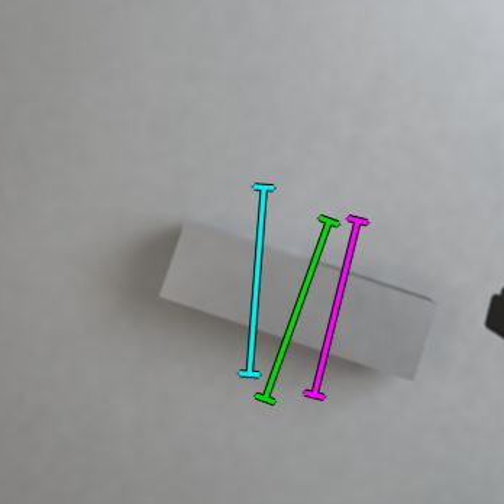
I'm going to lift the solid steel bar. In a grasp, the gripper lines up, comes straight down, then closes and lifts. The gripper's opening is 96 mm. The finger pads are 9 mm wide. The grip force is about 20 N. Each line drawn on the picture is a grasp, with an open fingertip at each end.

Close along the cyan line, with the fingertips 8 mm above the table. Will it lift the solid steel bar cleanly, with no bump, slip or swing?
No.
